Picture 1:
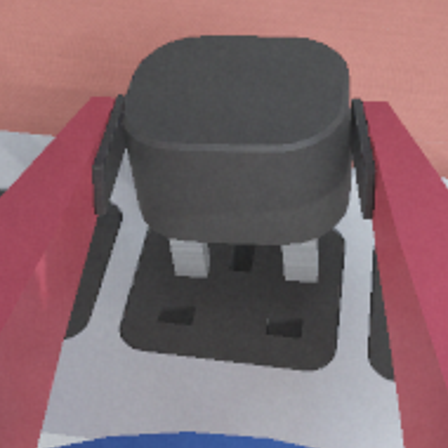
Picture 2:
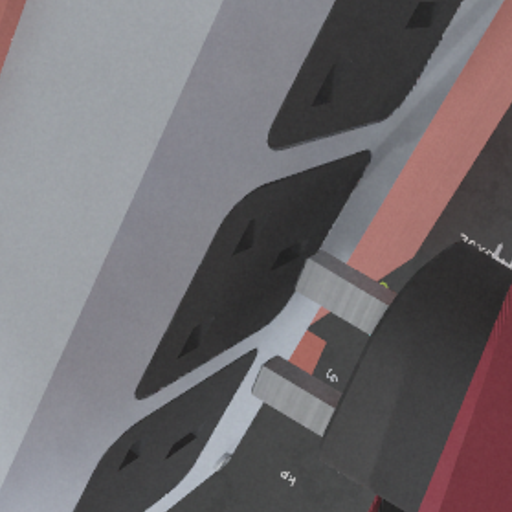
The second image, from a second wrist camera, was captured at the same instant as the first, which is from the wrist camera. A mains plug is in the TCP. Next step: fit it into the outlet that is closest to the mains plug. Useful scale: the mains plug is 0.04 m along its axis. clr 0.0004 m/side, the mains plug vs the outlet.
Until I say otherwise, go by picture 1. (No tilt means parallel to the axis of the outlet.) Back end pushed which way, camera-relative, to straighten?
Toward the camera.

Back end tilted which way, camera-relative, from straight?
Away from the camera.

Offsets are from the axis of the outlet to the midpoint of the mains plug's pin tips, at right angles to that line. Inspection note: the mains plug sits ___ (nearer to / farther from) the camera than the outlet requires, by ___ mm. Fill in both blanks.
Farther from, 4.6 mm
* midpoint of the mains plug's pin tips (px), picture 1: [253, 237]
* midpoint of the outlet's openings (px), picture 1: [237, 282]
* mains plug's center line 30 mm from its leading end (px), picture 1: [240, 127]
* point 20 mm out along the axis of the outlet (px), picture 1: [238, 217]
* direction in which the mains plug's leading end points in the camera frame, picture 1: [0.07, 0.81, 0.58]
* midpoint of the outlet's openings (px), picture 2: [262, 267]
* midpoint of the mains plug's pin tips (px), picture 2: [316, 300]
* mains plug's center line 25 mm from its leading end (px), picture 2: [440, 373]
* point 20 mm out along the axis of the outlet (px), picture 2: [359, 339]
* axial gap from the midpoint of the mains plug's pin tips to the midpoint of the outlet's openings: 8.9 mm
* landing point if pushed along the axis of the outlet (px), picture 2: [275, 269]
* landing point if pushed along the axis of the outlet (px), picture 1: [253, 265]
